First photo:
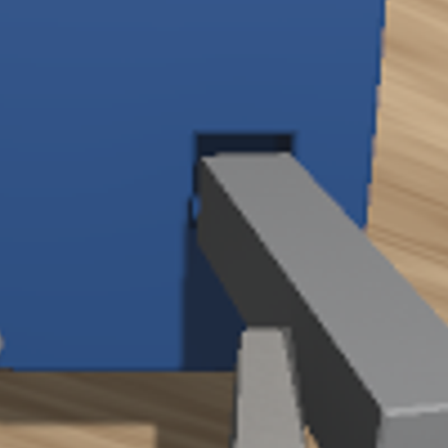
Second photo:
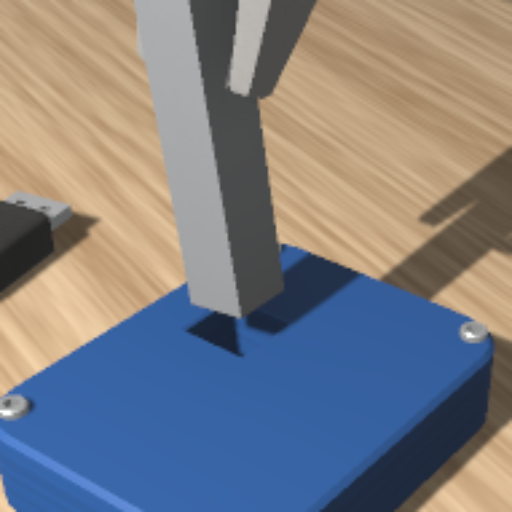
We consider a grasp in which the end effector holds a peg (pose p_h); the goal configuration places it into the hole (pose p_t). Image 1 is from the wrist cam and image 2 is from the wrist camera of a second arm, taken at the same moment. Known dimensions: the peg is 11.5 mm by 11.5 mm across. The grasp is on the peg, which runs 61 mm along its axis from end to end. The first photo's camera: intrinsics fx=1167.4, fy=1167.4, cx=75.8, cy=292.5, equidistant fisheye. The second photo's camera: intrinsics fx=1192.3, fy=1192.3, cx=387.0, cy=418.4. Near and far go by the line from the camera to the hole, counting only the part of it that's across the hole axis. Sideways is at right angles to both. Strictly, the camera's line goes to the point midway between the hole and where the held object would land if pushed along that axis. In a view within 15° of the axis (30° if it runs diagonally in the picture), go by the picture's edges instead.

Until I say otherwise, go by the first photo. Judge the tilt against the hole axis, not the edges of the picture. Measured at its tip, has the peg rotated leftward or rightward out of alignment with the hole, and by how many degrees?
Leftward, 8°
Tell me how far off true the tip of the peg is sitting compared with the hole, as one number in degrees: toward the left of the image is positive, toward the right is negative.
8°
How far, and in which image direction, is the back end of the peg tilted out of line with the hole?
8° to the right
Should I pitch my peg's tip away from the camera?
Yes.
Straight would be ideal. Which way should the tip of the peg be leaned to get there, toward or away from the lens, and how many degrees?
Away from the lens, 3°
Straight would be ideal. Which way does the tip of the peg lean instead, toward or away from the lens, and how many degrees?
Toward the lens, 3°
